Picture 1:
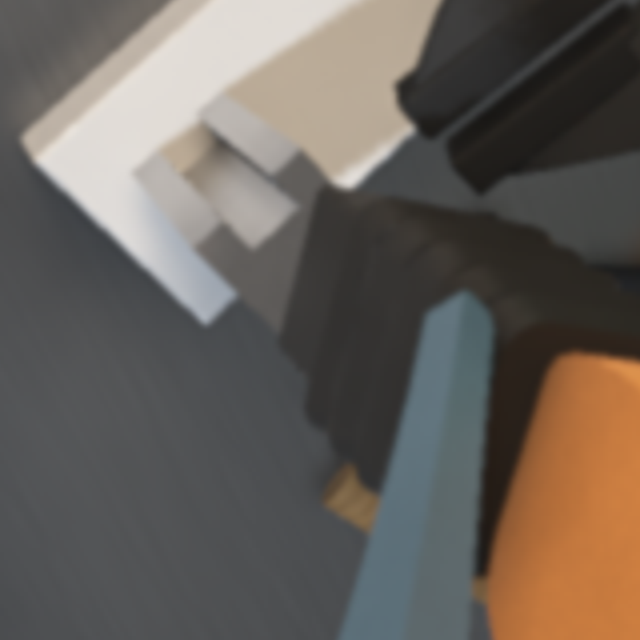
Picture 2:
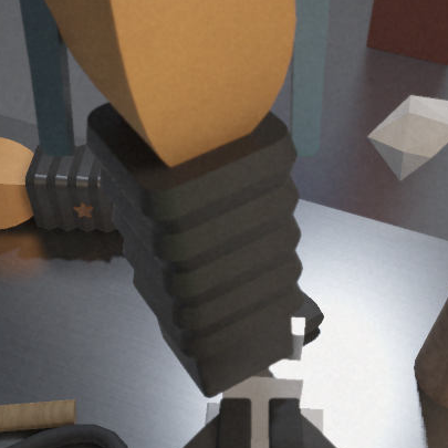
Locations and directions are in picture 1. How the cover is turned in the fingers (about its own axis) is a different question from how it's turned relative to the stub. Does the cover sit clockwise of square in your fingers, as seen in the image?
No

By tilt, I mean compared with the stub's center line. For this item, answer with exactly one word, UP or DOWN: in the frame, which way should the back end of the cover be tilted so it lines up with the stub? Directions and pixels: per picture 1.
UP

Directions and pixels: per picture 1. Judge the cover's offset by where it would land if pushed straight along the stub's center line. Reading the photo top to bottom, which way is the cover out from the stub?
Toward the bottom

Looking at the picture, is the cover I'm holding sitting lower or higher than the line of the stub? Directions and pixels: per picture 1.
lower

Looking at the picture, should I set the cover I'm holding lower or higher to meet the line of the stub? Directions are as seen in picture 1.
higher

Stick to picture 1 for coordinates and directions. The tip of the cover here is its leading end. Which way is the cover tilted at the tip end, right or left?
Left

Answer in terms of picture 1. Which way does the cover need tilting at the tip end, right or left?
Right

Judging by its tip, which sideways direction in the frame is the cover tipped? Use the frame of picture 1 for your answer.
Left

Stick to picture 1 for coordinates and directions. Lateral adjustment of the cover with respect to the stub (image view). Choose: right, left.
Left

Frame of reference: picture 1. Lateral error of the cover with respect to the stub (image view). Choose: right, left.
Right

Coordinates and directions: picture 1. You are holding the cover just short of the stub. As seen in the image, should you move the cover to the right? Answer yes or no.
No

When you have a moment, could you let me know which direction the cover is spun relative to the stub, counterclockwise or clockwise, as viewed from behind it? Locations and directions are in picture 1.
Counterclockwise
